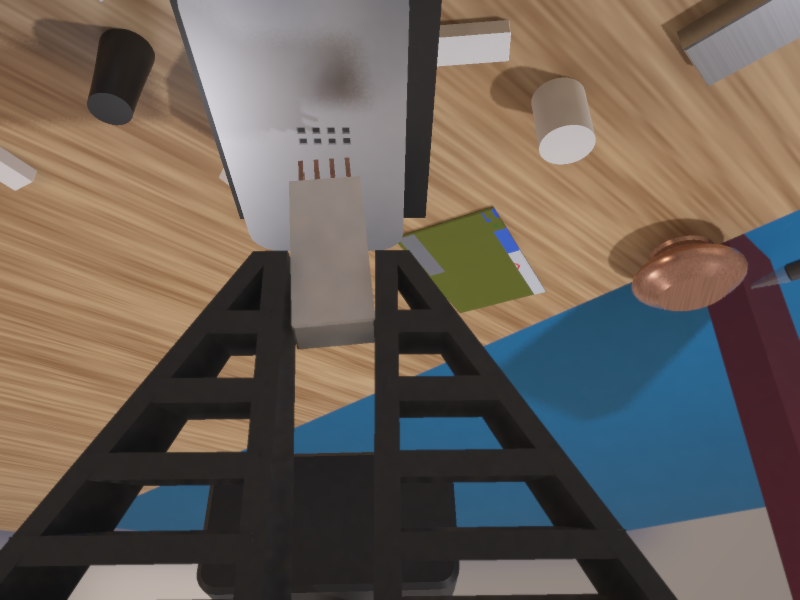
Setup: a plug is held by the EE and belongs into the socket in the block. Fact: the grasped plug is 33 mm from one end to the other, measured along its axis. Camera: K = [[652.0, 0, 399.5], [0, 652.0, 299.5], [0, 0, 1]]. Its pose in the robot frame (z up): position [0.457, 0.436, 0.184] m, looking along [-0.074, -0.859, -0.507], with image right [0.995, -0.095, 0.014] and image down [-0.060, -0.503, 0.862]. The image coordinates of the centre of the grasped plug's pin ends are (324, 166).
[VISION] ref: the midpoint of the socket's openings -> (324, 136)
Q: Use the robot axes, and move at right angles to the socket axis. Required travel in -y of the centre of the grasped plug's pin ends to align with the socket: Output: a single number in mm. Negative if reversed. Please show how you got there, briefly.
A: Move right ≈ -0.4 mm, along [0.97, -0.23, 0.00]
Move away from the camera ≈ 0.6 mm, along [-0.23, -0.97, 0.00]
y: -0.4 × -0.23 + 0.6 × -0.97 = -0.5 mm
=> 0.5

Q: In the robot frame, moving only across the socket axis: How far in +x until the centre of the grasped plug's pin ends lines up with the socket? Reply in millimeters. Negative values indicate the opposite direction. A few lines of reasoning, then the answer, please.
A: Move right ≈ -0.4 mm, along [0.97, -0.23, 0.00]
Move away from the camera ≈ 0.6 mm, along [-0.23, -0.97, 0.00]
x: -0.4 × 0.97 + 0.6 × -0.23 = -0.5 mm
=> -0.5

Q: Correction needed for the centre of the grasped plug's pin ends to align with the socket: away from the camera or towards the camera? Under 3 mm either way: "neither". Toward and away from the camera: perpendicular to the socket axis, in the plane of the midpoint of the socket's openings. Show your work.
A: Tip at (324, 166), socket at (324, 136)
Gap along the axis ≈ 7.5 mm
Pushed straight in, it lands at (326, 133)
Its miss has a component of 2.7 px towards the camera
Scale that way ≈ 4.17 px/mm
Offset = 2.7 / 4.17 = 0.6 mm
=> neither

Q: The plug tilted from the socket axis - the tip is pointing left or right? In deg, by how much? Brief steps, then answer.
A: Tip at (324, 166)
30 mm back along its center line: (334, 314)
If it were straight, that would be at (315, 325)
The difference has a component of 18.0 px right
At about 7.11 px/mm, that's 18.0 / 7.11 = 2.5 mm
Its back end leans asin(2.5 / 30) = 5° that way, so its tip points left
=> Left, 5°

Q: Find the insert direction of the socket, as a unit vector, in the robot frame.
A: [0.00, 0.00, -1.00]

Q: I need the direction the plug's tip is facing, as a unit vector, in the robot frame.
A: [-0.11, -0.08, -0.99]

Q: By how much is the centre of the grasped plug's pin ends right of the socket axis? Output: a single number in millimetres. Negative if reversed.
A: 0.4

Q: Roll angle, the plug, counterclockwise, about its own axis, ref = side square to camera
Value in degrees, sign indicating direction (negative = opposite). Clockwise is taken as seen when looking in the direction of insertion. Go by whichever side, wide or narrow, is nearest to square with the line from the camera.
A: 2

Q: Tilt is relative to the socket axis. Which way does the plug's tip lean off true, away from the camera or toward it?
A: Away

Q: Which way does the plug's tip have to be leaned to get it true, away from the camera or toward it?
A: Toward

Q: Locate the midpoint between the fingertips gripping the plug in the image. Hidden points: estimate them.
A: (334, 262)

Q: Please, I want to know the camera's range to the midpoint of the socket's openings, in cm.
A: 11.7 cm
